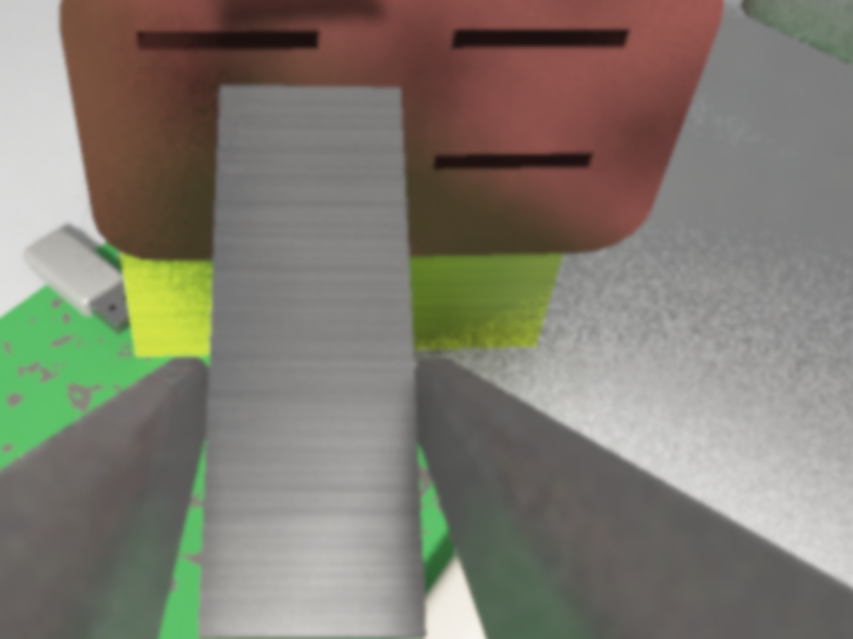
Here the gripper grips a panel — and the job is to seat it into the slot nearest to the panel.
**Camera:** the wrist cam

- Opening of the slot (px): x=228, y=40
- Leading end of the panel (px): x=310, y=90
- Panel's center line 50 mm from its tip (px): x=311, y=377
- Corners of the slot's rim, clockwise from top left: x=135, y=31, x=319, y=30, x=318, y=49, x=137, y=50
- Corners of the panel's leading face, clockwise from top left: x=220, y=84, x=400, y=86, x=398, y=96, x=221, y=94
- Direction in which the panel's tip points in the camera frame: [-0.01, -0.91, 0.42]
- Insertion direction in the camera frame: [-0.06, -0.77, 0.63]
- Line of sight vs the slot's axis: 33 degrees
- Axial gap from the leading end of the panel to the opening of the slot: 10.9 mm
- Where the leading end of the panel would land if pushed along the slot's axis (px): x=306, y=51

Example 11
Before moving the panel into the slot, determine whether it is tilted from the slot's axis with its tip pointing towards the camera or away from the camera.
Towards

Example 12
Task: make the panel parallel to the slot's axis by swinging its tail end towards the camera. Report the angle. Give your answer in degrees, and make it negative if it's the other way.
15

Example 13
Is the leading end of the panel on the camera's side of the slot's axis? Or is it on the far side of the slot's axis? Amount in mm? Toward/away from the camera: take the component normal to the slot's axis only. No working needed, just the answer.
Far side, 2.7 mm

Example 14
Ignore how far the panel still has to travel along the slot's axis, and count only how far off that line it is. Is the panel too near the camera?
No

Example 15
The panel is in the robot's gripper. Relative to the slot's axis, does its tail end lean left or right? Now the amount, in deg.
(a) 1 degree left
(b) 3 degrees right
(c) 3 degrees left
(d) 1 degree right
c
